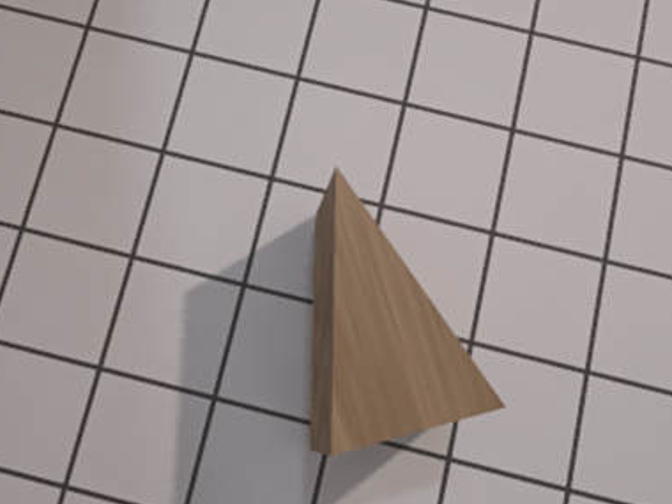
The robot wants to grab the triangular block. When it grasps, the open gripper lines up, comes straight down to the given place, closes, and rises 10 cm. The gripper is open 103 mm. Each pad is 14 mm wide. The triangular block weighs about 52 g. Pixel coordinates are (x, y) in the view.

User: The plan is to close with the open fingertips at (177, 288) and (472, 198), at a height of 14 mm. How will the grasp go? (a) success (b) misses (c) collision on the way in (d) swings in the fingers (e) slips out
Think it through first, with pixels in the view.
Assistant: Way in: clear.
The fingers overlap it by 30 mm from their tips.
Width at the pads: 12 mm
Once gripped, the pads press on it about 20° from head-on.
Weight: about 52 g
Center of mass: (372, 348), 38 mm horizontally from the middle of where it's gripped
The pads can hold that.
Answer: a
